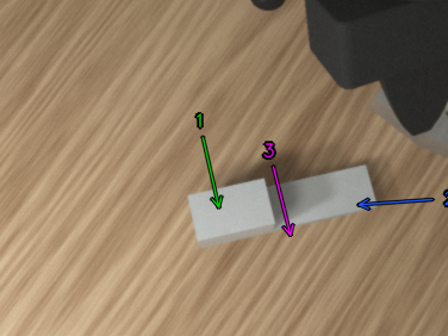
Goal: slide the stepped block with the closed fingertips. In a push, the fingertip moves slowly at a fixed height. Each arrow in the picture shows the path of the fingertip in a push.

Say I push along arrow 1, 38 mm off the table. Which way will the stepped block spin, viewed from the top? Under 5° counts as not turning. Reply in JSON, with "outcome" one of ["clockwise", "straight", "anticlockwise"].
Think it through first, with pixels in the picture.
The push goes from (202, 137) to (218, 207).
In the picture, it goes mostly down.
The center of mass is at (258, 209).
The push's line passes left of the center of mass.
Pushing down, left of the center of mass, turns it counterclockwise.
Answer: {"outcome": "anticlockwise"}
